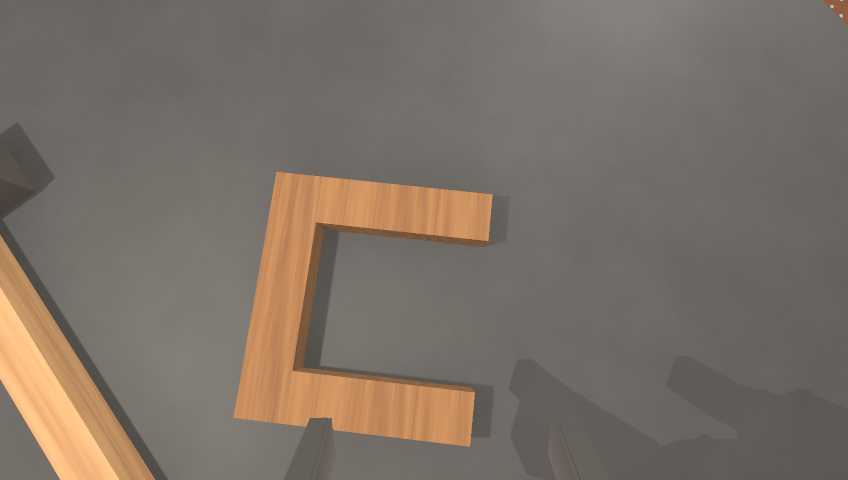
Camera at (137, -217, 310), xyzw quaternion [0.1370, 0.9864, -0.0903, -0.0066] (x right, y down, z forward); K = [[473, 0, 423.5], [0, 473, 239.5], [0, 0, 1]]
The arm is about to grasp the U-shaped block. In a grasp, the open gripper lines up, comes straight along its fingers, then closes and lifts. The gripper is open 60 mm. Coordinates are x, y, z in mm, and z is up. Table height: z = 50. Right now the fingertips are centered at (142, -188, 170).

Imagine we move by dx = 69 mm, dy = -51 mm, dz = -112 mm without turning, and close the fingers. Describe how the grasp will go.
It's held firmly, and lifts cleanly.
